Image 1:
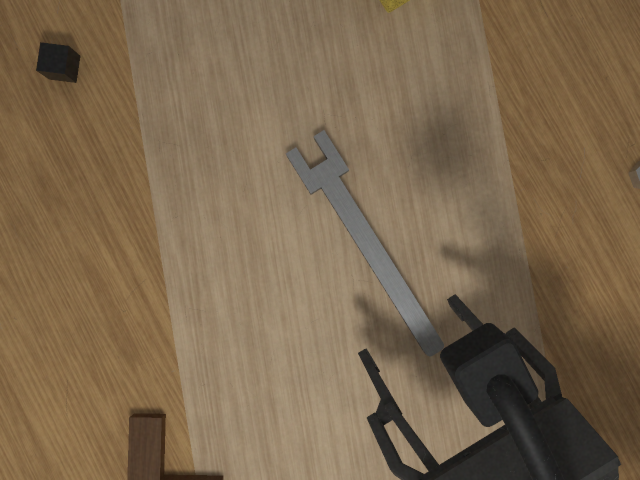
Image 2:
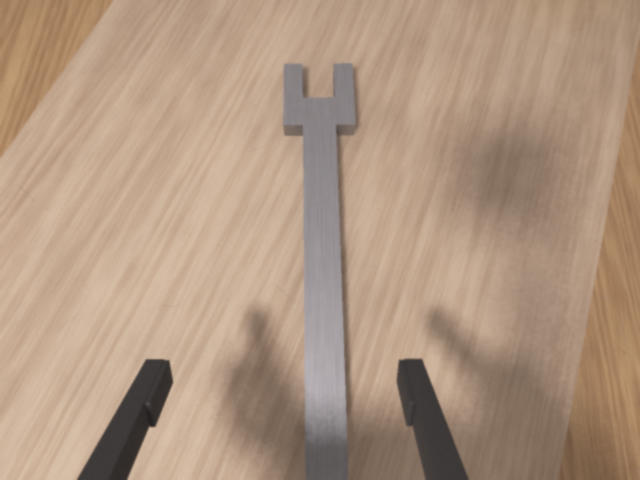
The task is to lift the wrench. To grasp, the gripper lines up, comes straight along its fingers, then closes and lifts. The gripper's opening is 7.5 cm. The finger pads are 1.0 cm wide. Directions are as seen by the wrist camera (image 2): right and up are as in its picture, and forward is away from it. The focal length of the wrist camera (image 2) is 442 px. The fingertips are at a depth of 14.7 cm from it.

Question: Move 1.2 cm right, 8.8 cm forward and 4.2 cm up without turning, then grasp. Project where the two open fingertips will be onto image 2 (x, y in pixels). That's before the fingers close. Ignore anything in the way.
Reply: [250, 242] and [391, 242]

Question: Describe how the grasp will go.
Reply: It's held firmly, and lifts cleanly.
